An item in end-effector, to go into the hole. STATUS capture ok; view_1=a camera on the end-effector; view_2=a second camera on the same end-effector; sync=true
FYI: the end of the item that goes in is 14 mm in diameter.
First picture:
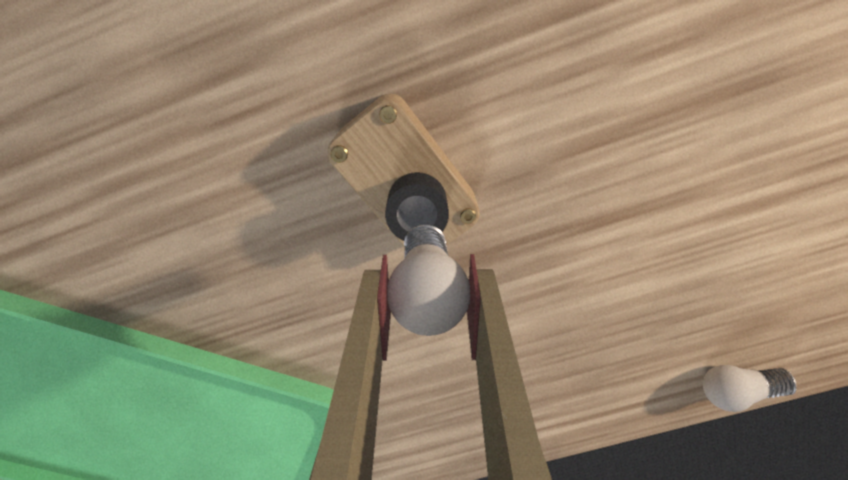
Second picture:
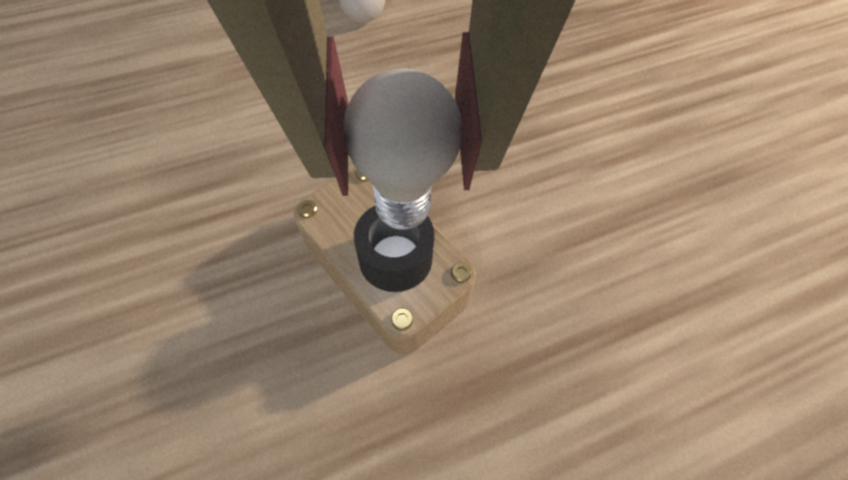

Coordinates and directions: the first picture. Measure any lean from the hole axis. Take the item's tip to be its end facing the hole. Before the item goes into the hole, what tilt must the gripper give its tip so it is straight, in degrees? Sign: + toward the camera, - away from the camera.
-3.6°
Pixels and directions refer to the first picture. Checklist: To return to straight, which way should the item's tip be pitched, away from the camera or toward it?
The tip should be pitched 3.6° away from the camera.
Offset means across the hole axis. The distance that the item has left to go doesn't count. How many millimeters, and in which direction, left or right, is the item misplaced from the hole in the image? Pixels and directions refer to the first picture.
2.6 mm, right
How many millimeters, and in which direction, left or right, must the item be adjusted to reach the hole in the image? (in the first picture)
2.6 mm, left
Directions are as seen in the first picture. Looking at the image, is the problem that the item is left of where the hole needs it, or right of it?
It's right of it.
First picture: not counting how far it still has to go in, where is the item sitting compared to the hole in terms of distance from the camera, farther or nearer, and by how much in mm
farther, 2.5 mm
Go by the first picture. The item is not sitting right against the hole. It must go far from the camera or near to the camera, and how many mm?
Near to the camera, by 2.5 mm.
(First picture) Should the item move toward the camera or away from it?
toward
